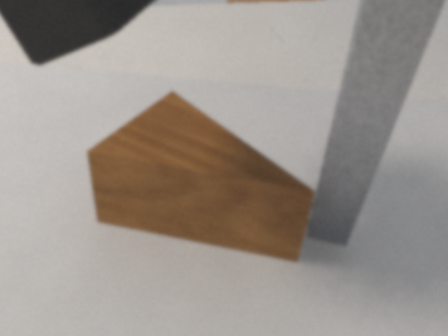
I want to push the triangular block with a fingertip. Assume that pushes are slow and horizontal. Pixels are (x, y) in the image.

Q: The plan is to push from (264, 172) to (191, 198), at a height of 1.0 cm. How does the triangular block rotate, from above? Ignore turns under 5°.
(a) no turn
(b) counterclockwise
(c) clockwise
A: c
